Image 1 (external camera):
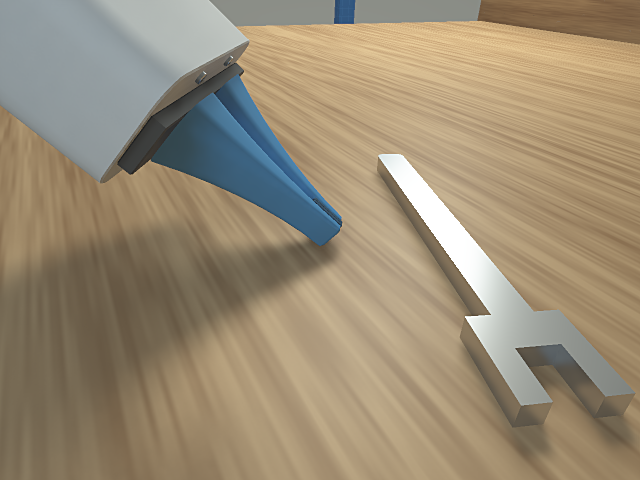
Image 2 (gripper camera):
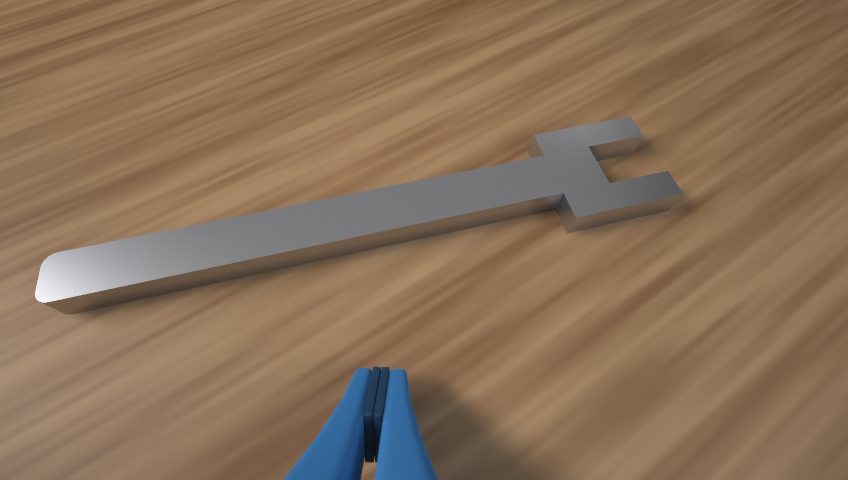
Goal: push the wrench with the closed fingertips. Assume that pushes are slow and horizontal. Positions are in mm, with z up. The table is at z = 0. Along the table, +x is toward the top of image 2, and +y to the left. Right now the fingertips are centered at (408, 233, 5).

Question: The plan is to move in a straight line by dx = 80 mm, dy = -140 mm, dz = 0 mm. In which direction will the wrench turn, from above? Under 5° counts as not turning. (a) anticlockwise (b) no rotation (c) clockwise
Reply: b
